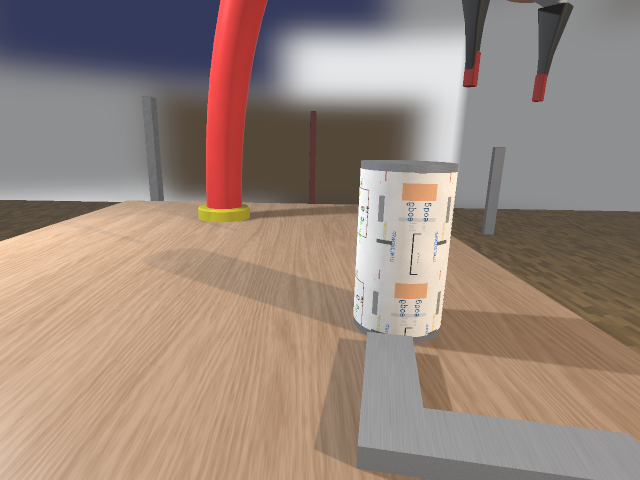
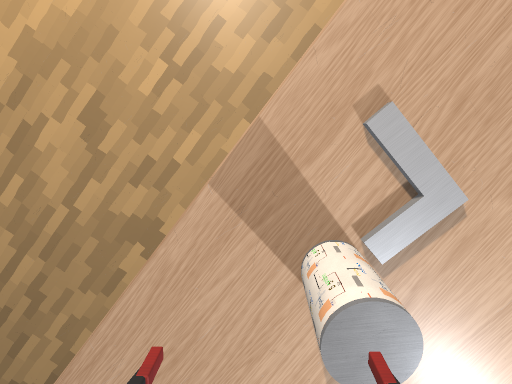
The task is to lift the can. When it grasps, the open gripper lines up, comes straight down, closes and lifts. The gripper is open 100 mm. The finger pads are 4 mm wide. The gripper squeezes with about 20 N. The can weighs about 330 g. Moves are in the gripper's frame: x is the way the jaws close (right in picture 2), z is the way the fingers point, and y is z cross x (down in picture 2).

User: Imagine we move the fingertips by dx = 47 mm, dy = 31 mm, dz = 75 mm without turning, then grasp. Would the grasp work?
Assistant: No.

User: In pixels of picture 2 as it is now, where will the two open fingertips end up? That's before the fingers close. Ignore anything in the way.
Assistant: (261, 323) and (397, 326)

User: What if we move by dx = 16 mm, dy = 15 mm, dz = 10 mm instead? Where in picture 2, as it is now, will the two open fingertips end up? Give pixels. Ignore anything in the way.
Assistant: (200, 366) and (391, 371)

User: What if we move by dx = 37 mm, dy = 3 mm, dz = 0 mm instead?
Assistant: (238, 359) and (445, 364)

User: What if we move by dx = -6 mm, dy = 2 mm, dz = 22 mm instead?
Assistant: (165, 329) and (343, 332)
